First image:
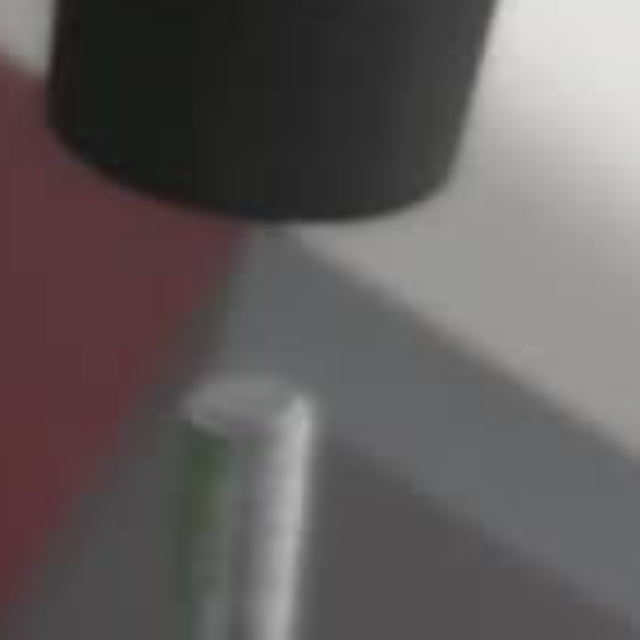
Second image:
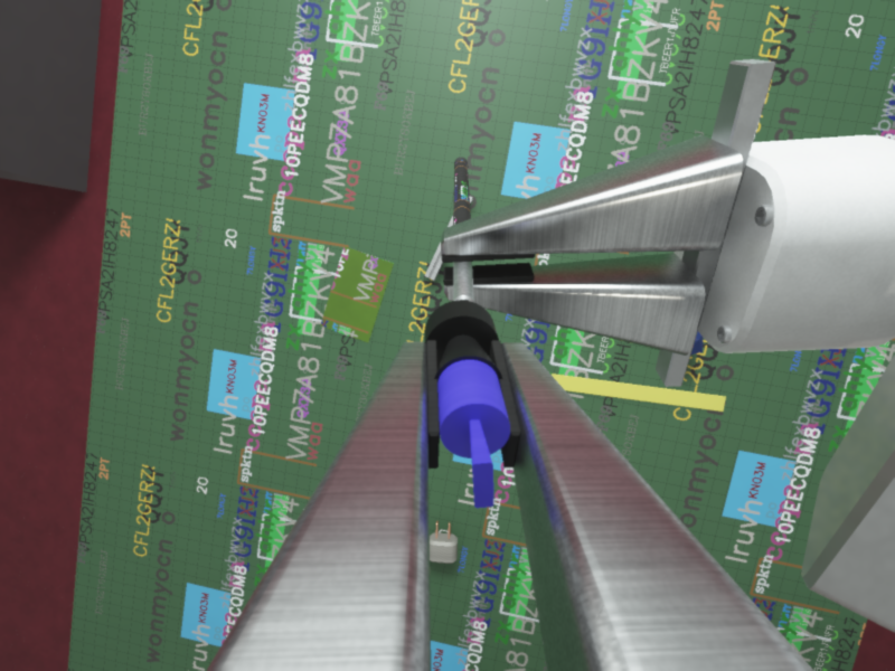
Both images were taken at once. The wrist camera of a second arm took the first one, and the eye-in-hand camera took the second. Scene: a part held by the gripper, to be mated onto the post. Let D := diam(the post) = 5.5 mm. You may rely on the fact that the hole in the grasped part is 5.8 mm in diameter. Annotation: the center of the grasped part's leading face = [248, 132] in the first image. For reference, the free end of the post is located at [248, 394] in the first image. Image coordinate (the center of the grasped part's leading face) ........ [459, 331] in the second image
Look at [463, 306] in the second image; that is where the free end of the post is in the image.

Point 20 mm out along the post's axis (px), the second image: [464, 351]
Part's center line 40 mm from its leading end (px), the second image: [477, 446]
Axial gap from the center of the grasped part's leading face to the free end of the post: 11.0 mm
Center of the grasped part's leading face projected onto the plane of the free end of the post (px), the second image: [459, 308]
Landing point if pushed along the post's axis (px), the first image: [231, 383]
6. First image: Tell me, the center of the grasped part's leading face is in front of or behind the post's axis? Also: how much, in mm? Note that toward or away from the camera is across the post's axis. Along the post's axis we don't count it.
Behind, 1.0 mm
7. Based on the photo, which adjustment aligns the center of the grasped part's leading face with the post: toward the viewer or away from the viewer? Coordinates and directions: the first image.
Toward
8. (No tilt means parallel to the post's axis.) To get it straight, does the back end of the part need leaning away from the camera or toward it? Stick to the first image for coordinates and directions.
Away from the camera
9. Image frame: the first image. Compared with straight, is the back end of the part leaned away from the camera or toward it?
Toward the camera
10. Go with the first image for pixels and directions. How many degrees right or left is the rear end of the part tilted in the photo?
6° right.
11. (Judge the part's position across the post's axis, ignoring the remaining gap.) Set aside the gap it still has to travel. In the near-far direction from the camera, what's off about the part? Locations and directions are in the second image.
It's too far from the camera.
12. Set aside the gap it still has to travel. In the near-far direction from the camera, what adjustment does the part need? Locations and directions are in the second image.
Move it nearer the camera.
